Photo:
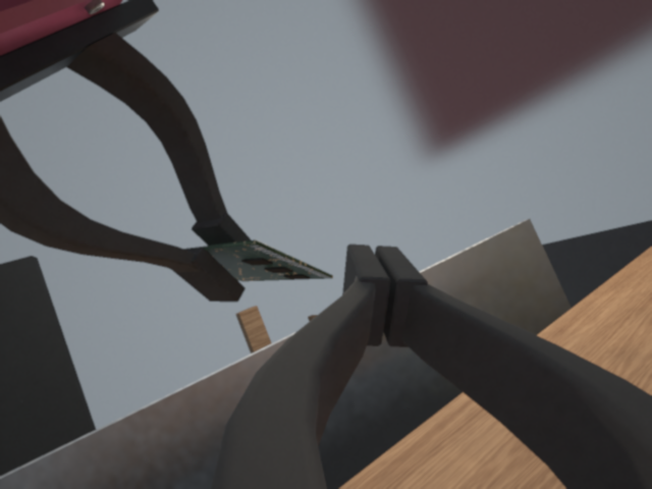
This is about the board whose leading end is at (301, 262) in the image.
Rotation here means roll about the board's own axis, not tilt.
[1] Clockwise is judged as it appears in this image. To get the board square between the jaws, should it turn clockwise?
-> yes
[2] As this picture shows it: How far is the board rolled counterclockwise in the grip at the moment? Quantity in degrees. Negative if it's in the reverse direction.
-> 24
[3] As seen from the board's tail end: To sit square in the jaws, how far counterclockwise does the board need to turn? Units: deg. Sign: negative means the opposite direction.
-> 24
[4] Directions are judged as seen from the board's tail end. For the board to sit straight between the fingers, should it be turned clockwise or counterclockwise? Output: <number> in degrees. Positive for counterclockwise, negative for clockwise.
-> 24
